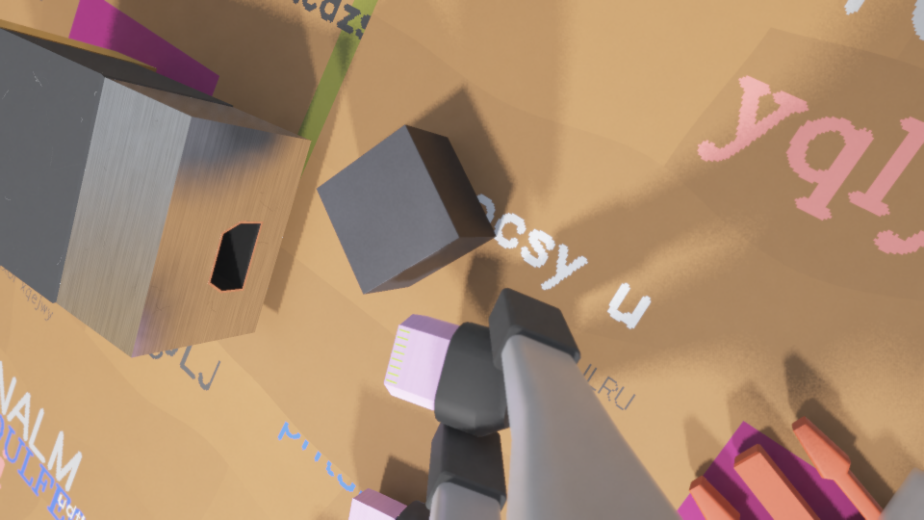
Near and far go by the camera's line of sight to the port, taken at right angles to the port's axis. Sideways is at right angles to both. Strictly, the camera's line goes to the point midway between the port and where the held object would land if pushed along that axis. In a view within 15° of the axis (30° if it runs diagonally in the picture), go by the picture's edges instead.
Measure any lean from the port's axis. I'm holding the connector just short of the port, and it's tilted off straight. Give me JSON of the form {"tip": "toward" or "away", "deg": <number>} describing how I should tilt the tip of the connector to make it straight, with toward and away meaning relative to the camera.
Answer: {"tip": "toward", "deg": 5}
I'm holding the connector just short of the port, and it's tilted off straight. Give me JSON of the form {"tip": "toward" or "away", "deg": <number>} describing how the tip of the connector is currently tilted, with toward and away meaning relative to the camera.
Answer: {"tip": "away", "deg": 5}
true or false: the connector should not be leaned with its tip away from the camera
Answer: true
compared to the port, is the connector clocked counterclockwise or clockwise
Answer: clockwise
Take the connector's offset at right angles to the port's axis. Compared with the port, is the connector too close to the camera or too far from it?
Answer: Too far
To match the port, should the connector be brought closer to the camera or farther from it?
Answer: Closer
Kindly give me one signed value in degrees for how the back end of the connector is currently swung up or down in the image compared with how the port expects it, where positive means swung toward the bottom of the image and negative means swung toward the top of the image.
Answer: -10°
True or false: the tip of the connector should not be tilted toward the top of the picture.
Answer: False
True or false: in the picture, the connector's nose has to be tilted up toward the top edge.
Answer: True
